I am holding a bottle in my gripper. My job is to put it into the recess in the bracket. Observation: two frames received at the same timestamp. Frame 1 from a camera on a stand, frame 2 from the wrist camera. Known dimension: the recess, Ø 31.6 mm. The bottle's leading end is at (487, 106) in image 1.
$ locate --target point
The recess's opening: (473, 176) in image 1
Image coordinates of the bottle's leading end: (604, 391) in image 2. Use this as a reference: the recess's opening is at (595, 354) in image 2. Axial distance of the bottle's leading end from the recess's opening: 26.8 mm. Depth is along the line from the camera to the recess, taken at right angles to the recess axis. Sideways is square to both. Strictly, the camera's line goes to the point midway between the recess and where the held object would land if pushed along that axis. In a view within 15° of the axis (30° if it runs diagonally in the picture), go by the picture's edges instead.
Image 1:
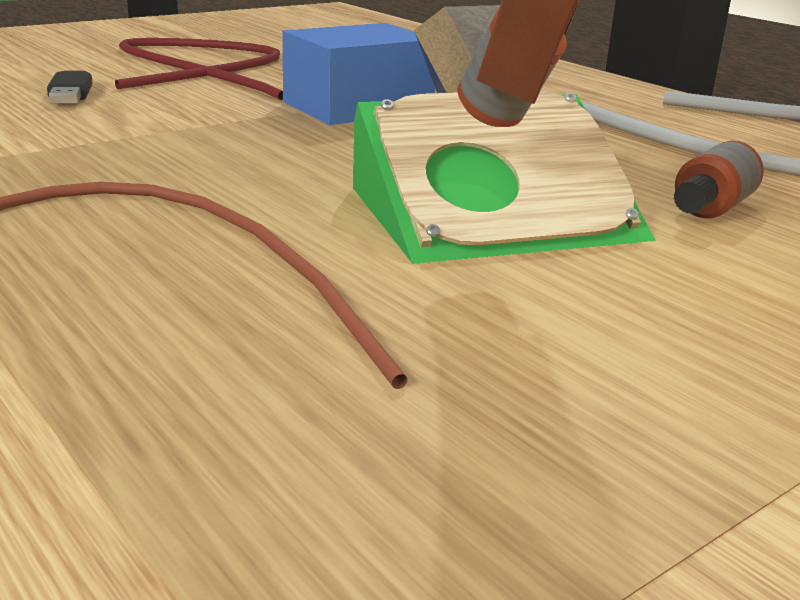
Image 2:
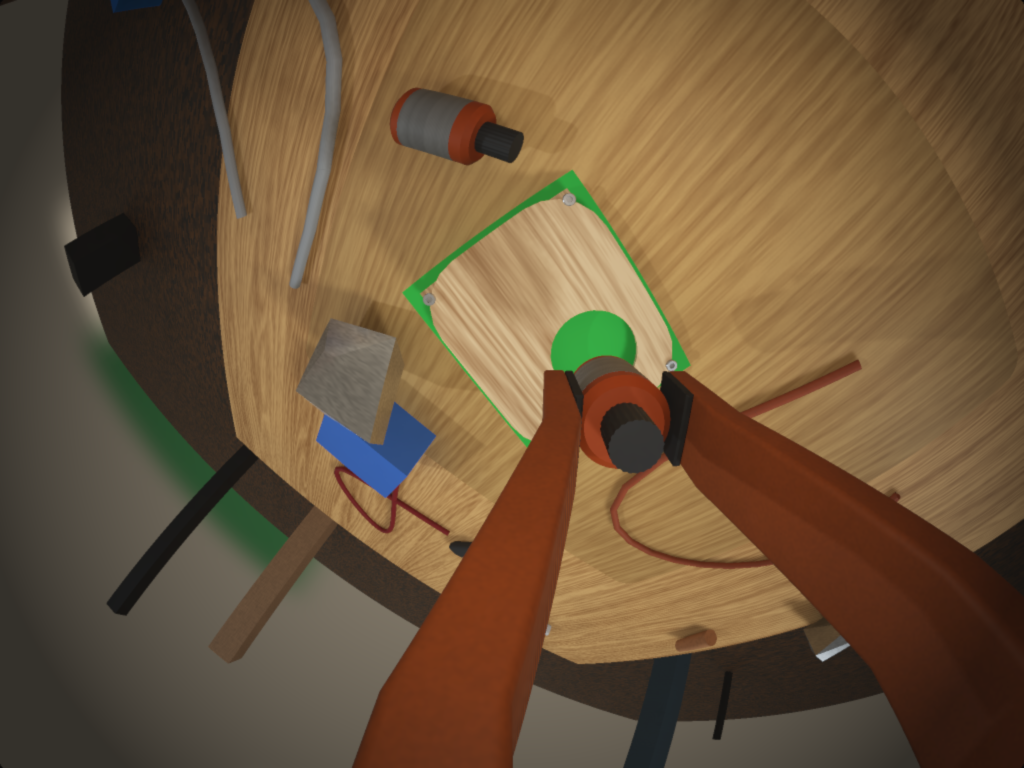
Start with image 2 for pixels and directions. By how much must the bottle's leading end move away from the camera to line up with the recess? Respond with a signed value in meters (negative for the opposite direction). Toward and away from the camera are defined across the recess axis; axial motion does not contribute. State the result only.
-0.001

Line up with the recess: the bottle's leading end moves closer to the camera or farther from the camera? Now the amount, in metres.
closer, 0.001 m

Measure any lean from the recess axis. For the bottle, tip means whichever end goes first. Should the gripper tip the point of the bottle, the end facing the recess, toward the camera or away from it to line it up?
Toward the camera

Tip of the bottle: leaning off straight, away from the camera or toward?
Away

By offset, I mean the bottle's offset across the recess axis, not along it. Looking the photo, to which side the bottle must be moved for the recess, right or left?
Right
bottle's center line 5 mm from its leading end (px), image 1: (494, 93)
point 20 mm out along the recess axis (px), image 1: (488, 130)
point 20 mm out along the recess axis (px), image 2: (607, 374)
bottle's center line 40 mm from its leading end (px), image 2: (633, 441)
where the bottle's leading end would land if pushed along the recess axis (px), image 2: (588, 361)
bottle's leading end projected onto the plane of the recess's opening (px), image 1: (467, 168)

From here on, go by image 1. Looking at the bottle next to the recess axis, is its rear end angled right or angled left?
right
